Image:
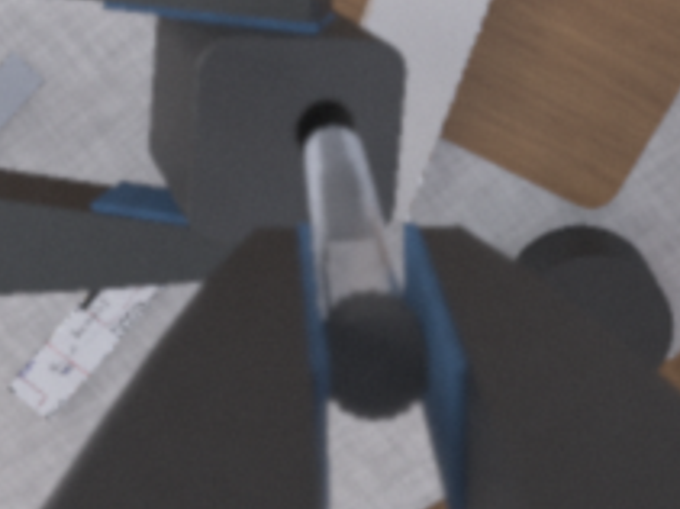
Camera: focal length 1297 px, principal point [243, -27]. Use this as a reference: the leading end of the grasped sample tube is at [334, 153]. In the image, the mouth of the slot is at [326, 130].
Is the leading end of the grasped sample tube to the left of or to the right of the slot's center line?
left
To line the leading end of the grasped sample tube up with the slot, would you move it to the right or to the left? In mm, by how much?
2.5 mm right
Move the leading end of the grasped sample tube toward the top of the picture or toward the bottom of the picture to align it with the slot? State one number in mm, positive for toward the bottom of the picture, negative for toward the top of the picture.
-0.1
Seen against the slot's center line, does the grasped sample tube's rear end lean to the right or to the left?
left
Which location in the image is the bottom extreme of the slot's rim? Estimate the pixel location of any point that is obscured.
[326, 159]
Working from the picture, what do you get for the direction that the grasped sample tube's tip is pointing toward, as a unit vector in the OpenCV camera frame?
[0.01, -0.15, 0.99]
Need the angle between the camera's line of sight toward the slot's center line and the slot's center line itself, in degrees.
23.8
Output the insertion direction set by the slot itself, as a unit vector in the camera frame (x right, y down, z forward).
[-0.24, -0.16, 0.96]
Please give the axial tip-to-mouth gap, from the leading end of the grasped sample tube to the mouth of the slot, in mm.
11.6
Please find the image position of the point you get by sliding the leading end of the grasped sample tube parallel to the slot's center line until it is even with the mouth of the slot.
[311, 132]
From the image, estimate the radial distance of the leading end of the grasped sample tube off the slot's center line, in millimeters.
2.5
